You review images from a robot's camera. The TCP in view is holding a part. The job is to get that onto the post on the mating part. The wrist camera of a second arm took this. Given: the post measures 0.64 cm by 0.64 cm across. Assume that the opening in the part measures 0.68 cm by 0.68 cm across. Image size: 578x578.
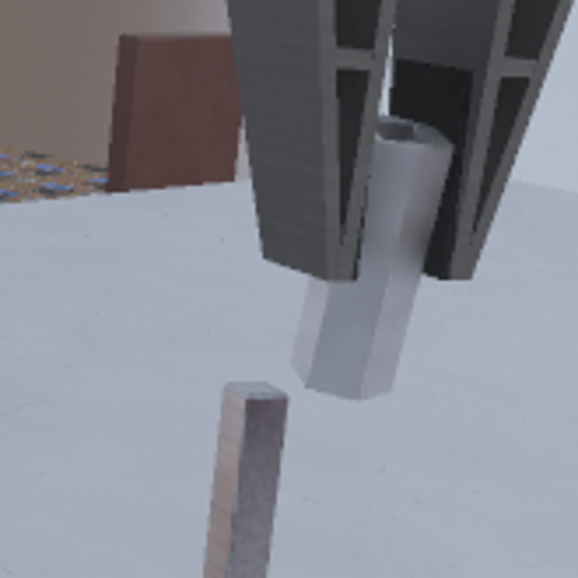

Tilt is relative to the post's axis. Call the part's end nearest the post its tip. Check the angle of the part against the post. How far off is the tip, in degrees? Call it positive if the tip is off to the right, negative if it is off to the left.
-6°

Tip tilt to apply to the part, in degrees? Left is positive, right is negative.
-6°

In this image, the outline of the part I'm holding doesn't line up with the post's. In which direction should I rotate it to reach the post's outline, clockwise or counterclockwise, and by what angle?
Counterclockwise, 11°.

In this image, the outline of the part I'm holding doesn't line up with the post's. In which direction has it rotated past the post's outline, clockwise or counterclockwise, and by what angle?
Clockwise, 11°.

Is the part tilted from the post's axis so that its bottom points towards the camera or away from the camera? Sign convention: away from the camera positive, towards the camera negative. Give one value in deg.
+10

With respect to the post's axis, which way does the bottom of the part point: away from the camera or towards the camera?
away

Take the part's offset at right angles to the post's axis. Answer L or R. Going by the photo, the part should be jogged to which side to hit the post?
L

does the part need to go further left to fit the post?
yes
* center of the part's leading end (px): (339, 379)
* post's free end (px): (256, 387)
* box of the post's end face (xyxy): [228, 380, 285, 393]
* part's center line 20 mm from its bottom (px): (375, 232)
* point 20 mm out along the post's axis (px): (275, 229)
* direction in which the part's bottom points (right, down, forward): [-0.18, 0.86, 0.47]
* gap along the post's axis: 1 mm
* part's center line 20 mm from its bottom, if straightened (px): (360, 223)
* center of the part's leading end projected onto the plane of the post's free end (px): (338, 390)
